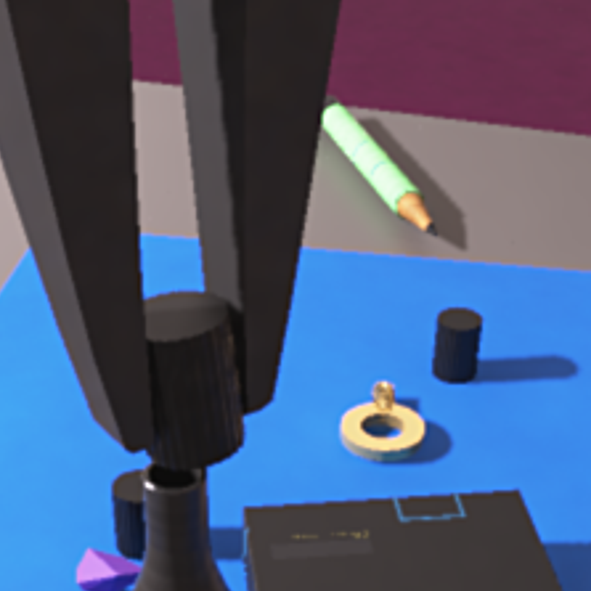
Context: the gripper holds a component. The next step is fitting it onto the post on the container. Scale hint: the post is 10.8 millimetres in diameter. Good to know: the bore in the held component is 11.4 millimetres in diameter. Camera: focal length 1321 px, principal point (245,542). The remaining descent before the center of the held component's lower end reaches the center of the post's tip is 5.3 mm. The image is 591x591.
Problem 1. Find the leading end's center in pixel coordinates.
(195,441)
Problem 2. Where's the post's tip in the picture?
(175,472)
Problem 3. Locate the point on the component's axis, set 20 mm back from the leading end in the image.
(177,331)
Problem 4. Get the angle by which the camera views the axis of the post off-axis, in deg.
54°
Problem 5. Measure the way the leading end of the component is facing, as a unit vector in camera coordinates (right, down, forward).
[0.11, 0.79, 0.60]
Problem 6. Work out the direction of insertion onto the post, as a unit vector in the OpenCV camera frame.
[0.00, 0.77, 0.64]
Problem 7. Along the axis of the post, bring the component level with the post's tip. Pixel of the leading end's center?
(196,468)
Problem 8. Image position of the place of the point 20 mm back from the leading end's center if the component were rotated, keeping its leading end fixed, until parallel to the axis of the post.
(191,333)
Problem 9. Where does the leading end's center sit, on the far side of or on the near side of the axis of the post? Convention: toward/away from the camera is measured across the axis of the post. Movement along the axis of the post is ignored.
far side
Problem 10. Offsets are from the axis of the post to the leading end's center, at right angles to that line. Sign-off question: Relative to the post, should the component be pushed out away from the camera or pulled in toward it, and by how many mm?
In toward the camera, 1.1 mm
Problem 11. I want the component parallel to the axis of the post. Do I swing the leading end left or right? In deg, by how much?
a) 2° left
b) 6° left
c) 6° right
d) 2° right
b
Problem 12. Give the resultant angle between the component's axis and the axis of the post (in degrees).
7°
